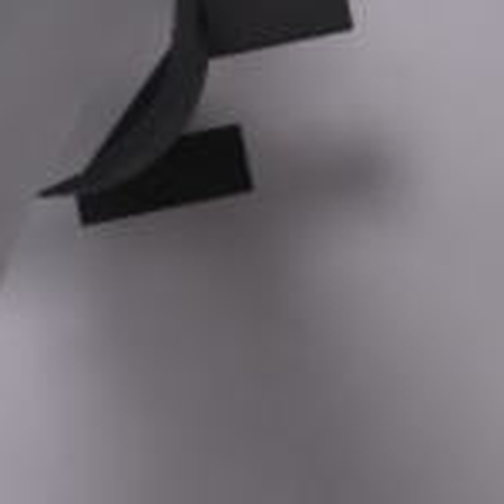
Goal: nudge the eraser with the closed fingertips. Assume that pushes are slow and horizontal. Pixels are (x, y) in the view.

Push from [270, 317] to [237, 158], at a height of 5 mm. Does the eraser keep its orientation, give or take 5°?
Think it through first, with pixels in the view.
In the view, it goes mostly up.
The center of mass is at [162, 175].
The push's line passes right of the center of mass.
Pushing up, right of the center of mass, turns it counterclockwise.
Answer: No.
